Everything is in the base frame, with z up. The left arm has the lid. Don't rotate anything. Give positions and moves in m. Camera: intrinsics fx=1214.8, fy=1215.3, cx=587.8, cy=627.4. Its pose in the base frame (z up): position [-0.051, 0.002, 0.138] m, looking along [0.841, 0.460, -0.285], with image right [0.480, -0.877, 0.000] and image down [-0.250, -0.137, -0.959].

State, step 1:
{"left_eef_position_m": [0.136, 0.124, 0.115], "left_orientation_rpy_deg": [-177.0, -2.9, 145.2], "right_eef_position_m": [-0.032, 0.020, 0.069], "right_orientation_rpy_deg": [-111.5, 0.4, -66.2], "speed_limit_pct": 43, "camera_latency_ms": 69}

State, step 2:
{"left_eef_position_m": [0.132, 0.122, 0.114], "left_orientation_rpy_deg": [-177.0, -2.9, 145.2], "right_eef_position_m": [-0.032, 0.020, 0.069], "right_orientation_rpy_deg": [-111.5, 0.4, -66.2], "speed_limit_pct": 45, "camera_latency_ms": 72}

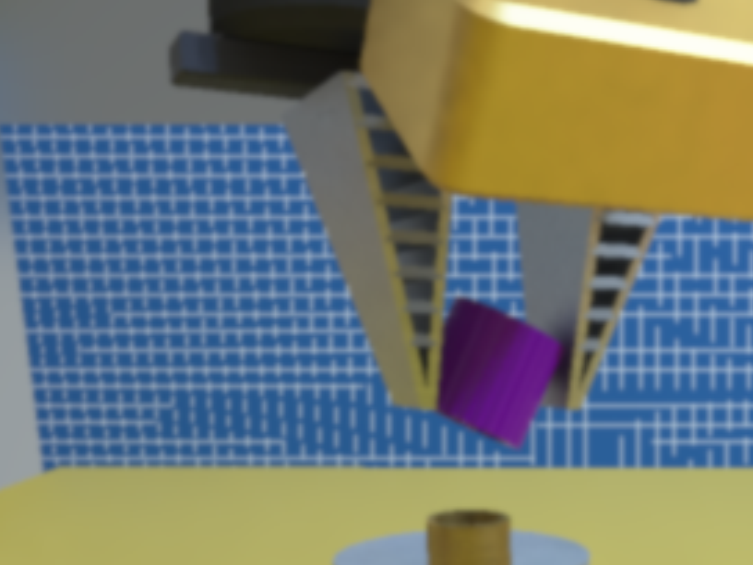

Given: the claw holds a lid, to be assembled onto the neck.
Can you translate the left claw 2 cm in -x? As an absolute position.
[0.112, 0.122, 0.114]
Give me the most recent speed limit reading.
45%
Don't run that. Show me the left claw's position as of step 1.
[0.136, 0.124, 0.115]
